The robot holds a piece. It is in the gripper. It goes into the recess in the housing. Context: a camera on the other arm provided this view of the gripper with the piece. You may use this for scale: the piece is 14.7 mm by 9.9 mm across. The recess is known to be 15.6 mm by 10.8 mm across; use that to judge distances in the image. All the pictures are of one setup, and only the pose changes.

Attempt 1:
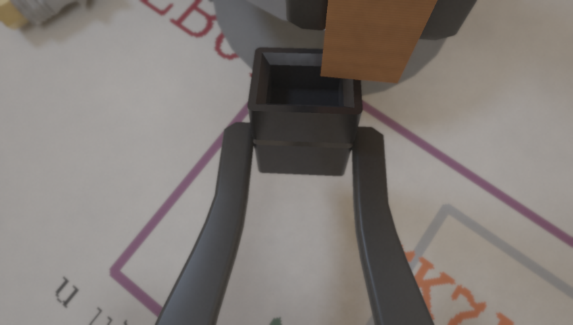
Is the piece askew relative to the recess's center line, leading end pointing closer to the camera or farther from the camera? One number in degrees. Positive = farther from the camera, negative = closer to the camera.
10
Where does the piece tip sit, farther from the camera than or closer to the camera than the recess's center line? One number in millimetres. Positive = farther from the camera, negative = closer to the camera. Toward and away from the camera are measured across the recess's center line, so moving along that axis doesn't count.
4
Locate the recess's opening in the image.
(305, 78)

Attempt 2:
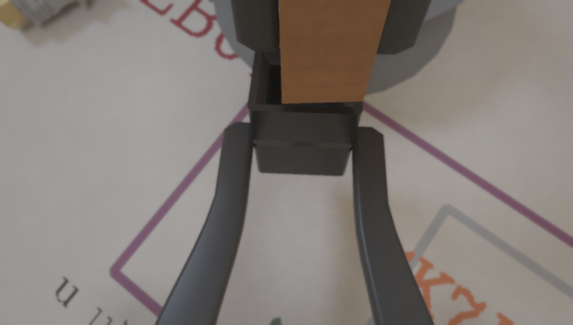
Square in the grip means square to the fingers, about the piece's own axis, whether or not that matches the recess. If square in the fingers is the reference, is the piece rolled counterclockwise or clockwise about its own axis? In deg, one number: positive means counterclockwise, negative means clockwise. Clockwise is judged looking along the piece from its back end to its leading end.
5
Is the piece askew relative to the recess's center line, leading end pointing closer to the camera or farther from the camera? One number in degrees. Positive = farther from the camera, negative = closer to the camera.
0
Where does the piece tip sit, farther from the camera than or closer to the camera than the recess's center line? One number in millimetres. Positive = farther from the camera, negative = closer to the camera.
-4
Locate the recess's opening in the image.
(305, 78)

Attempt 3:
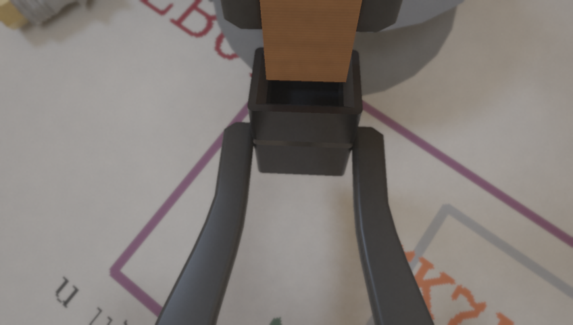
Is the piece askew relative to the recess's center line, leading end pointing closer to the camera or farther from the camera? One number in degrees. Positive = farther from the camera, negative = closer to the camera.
0
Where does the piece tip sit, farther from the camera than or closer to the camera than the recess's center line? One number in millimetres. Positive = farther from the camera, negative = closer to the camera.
0
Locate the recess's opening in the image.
(305, 78)

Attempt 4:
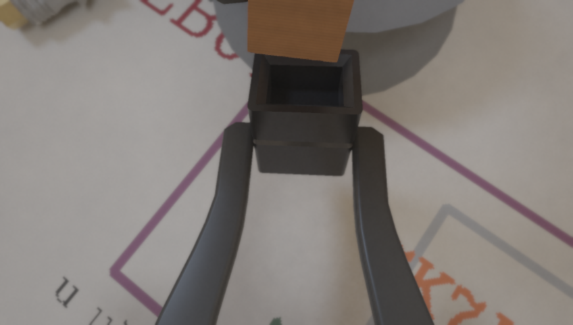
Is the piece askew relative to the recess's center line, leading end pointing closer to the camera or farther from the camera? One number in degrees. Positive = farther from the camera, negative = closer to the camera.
-5
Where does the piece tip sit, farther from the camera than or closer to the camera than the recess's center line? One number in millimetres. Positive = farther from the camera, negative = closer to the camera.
-2
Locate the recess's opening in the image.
(305, 78)

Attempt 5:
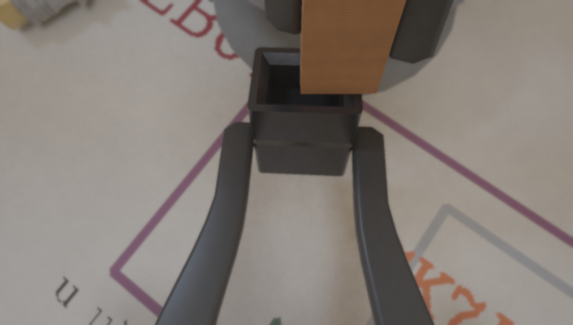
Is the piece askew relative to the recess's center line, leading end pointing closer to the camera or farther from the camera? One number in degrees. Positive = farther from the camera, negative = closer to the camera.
0
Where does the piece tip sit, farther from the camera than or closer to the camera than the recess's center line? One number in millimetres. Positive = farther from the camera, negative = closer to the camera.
1
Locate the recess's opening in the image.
(305, 78)

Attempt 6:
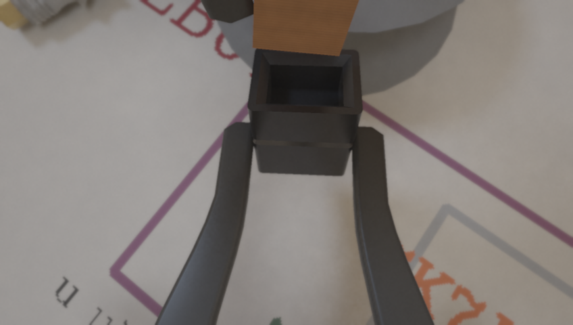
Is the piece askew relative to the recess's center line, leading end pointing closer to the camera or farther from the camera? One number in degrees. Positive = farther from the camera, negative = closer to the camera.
5
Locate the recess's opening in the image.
(305, 78)

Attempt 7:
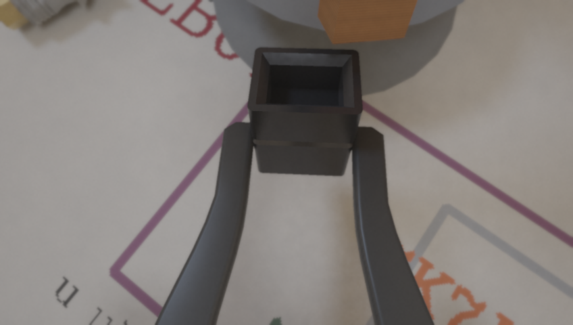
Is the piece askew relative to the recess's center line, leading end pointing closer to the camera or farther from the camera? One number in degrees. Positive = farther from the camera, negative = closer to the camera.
-9
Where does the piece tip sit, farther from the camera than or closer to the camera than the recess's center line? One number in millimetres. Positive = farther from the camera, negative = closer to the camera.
9
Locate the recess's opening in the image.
(305, 78)

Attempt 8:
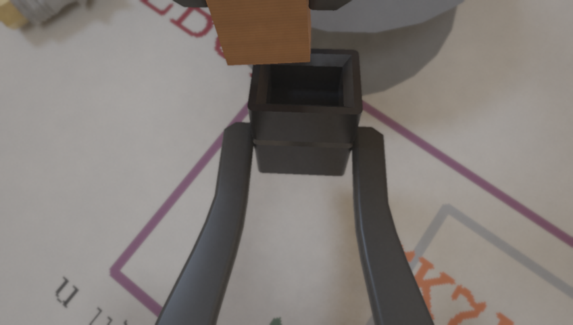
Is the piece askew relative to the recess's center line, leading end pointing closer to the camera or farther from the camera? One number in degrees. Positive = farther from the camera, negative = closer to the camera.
-1
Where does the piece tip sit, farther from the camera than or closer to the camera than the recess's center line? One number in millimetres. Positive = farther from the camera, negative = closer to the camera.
0
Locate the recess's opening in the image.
(305, 78)
